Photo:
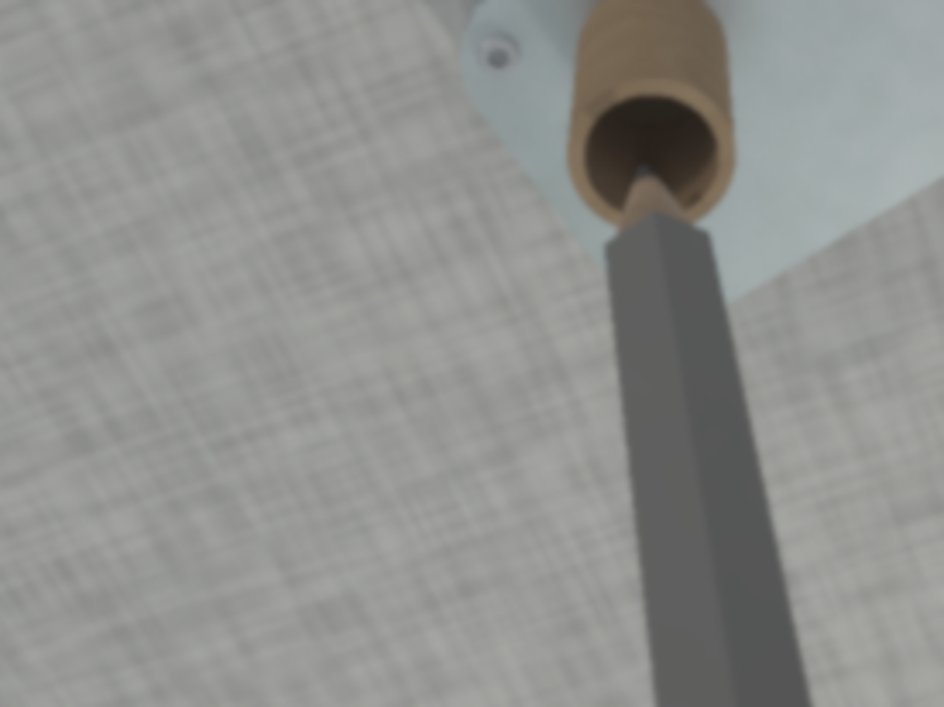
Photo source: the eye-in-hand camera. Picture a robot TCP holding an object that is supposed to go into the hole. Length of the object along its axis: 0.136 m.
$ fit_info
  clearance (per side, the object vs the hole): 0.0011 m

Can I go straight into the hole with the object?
Not yet. Swing the object's rear end 4 degrees to the left, pivoting on its leading end. Shift the object 1.2 mm nearer to the camera. Then guide it straight in.
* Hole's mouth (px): (651, 157)
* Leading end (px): (644, 171)
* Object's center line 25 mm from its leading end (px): (664, 297)
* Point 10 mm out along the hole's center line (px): (651, 204)
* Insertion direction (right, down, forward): [0.00, -0.48, 0.88]
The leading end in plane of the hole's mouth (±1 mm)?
Yes
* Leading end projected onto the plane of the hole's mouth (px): (644, 170)
